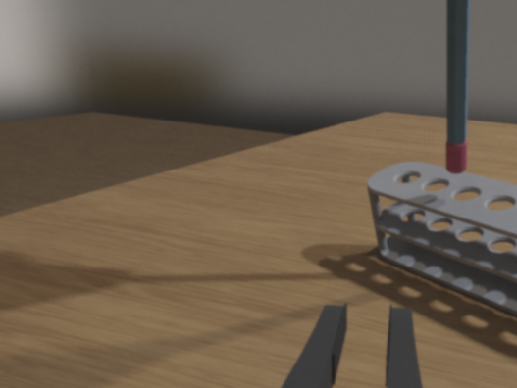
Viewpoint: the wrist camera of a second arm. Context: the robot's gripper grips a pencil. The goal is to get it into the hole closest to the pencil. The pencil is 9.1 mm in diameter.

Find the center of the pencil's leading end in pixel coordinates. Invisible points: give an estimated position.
[456, 170]

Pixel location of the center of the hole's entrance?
[466, 193]

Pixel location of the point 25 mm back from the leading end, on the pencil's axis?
[456, 115]

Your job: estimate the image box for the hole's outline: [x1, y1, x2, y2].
[453, 187, 479, 199]

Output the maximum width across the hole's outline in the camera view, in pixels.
26

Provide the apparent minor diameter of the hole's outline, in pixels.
11

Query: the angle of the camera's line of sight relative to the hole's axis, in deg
64

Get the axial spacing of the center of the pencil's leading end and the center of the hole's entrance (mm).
10.6

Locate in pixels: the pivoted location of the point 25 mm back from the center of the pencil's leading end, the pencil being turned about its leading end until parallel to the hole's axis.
[451, 115]

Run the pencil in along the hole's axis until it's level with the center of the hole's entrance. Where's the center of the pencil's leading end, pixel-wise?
[458, 192]

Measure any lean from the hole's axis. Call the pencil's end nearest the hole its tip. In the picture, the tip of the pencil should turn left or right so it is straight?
right

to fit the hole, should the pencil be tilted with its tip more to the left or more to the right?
right

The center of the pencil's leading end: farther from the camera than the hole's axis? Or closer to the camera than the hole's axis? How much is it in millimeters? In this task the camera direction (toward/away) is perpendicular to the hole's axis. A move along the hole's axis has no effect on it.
2.1 mm farther

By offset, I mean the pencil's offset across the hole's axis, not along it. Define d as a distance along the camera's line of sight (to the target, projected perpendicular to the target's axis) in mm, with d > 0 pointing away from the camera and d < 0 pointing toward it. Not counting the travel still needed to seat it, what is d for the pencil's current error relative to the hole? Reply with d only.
2.1

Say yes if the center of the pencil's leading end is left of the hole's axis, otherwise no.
yes
